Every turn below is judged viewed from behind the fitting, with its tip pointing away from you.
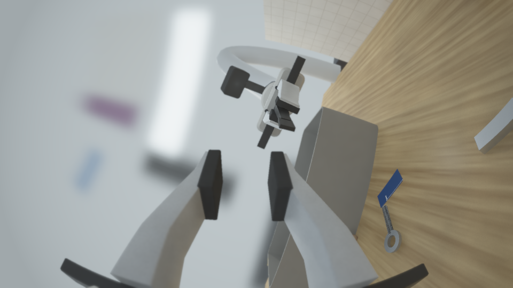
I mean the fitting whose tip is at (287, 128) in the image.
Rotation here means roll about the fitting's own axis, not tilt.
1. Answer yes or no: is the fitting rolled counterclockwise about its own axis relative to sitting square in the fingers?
No
